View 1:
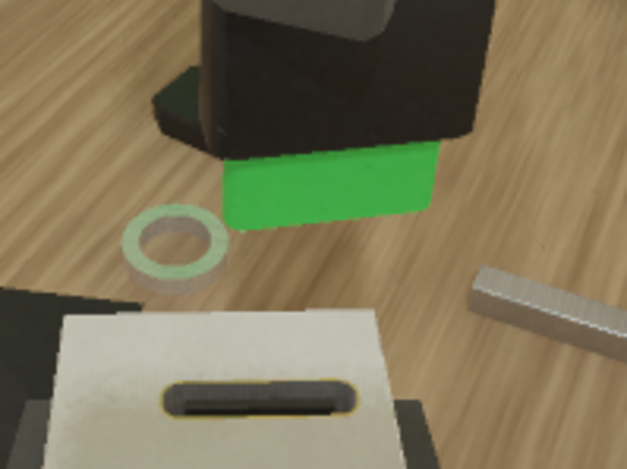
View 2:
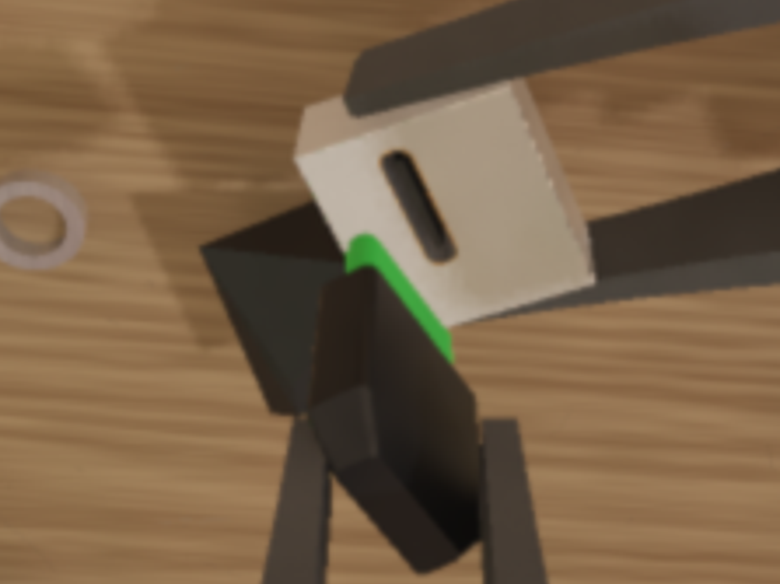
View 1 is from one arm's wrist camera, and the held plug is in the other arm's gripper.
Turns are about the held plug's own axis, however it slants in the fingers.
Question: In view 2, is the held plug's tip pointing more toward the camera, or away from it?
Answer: Away
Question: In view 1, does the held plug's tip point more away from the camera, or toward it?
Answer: Away
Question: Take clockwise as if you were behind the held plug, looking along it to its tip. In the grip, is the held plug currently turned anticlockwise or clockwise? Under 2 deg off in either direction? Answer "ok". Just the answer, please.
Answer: Anticlockwise
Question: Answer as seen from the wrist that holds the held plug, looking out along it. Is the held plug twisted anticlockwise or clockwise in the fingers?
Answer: Anticlockwise
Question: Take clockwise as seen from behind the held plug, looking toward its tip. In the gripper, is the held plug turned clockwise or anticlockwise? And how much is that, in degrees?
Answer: Anticlockwise, 32.0 deg
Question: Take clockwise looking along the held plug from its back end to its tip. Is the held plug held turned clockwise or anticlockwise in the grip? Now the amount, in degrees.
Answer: Anticlockwise, 32.0 deg
